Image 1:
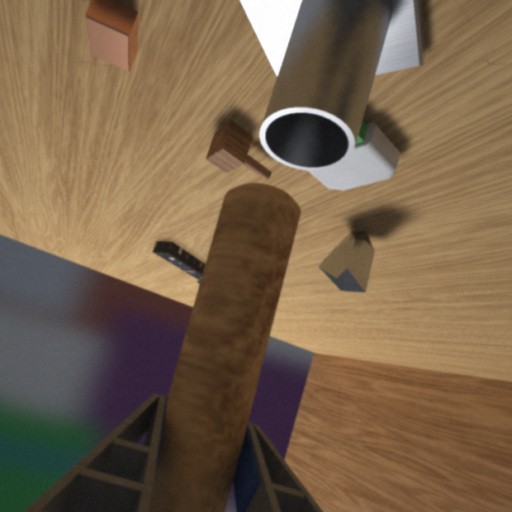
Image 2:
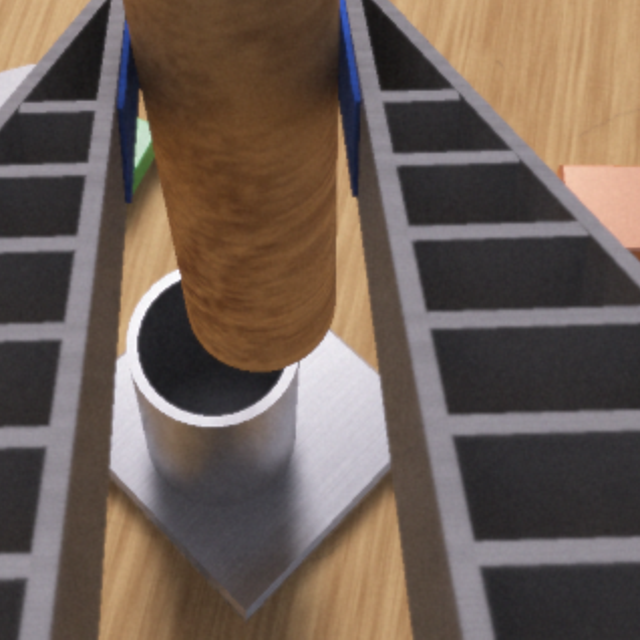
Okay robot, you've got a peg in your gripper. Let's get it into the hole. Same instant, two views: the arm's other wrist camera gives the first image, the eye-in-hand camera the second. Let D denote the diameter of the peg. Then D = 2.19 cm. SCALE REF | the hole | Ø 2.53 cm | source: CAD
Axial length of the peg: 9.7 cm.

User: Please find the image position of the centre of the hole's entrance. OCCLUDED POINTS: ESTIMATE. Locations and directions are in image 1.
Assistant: [305, 142]

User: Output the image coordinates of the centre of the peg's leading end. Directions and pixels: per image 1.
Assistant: [263, 200]

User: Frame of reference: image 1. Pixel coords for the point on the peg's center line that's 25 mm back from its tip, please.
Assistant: [241, 284]

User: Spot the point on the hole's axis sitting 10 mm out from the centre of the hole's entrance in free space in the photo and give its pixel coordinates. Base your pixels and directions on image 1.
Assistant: [296, 172]

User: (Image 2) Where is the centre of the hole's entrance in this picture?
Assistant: [213, 341]

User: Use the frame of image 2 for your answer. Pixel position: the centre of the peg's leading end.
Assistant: [261, 306]

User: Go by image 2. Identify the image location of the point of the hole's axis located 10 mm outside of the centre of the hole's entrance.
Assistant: [211, 317]

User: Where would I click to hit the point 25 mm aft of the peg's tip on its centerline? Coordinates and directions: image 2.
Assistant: [254, 230]

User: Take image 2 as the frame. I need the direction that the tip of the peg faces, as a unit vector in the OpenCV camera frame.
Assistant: [0.06, 0.55, 0.83]

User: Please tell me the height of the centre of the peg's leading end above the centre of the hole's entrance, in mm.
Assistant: 24

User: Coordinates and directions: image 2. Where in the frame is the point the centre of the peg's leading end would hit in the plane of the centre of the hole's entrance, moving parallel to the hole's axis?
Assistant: [261, 366]

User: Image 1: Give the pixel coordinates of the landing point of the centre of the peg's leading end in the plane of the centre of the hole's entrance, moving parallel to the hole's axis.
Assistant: [287, 124]

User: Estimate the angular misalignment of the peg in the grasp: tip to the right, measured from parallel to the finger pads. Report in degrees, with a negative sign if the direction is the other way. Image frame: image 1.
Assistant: -2.1

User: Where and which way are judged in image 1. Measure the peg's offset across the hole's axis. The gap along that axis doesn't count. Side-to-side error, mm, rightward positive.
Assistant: -7 mm

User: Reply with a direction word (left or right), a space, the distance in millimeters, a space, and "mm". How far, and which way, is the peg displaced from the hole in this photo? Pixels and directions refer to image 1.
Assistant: left 7 mm

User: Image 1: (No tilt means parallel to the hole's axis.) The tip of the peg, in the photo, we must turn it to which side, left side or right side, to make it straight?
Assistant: right

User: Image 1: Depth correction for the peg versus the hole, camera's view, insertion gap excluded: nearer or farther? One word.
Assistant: farther
